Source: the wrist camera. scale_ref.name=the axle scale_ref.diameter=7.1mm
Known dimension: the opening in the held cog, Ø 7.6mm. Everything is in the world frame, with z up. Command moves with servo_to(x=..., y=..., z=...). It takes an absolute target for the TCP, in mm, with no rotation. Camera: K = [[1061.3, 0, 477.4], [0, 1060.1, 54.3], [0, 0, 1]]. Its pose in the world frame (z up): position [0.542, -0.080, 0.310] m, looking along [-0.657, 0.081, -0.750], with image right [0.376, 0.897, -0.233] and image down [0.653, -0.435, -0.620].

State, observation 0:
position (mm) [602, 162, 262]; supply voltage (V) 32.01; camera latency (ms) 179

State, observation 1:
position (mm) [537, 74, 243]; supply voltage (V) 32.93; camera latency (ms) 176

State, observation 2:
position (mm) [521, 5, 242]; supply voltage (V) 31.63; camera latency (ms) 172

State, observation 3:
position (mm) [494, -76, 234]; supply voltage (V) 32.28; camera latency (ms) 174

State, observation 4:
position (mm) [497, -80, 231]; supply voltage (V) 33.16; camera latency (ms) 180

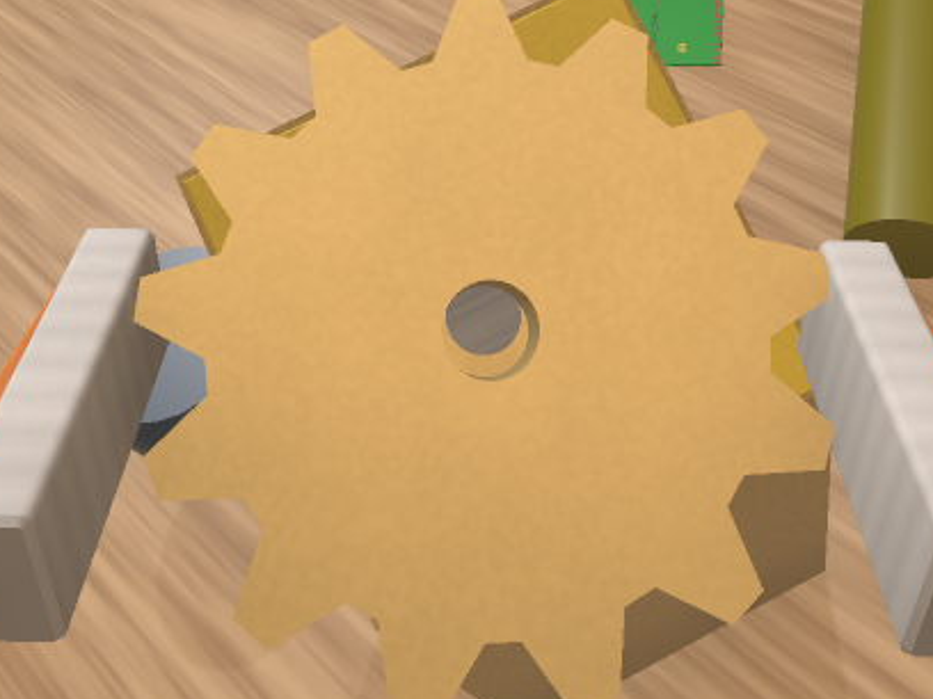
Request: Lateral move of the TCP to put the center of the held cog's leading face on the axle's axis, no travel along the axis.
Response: servo_to(x=496, y=-80, z=231)
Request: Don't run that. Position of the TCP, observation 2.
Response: [521, 5, 242]
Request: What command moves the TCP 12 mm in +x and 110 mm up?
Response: servo_to(x=509, y=-80, z=341)
